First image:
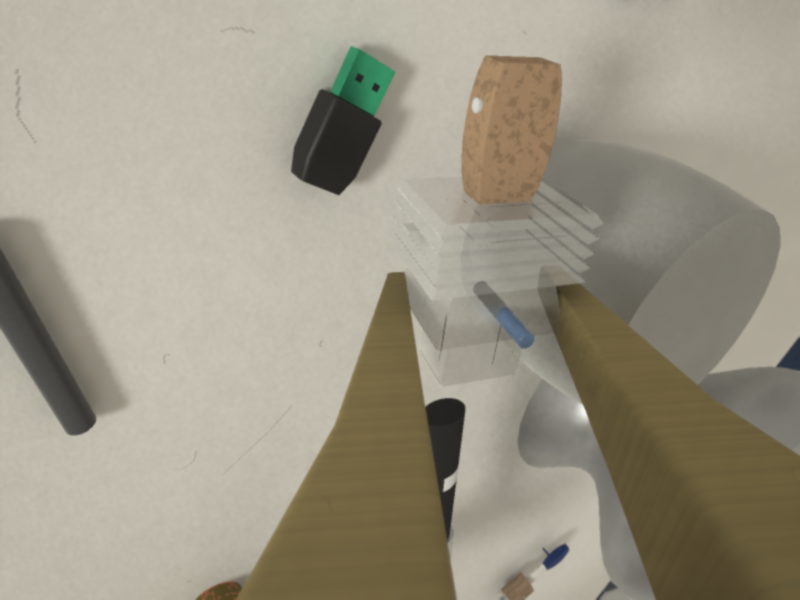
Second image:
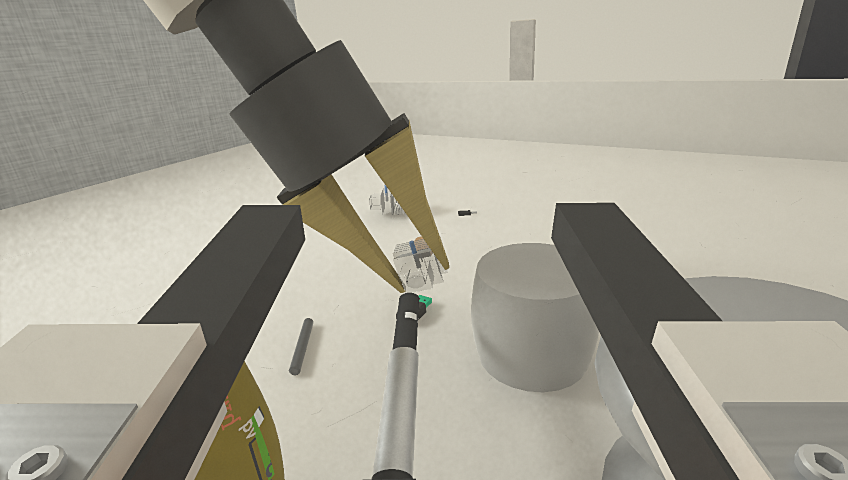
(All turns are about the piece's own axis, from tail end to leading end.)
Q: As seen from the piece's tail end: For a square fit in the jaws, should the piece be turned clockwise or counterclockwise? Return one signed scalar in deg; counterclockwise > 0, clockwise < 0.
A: -15.5
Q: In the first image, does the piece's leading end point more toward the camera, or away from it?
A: Away
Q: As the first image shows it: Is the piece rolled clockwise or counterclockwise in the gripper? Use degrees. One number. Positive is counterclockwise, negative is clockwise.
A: 15.5
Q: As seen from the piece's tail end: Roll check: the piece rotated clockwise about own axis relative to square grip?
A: No
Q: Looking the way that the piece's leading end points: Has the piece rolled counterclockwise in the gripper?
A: Yes
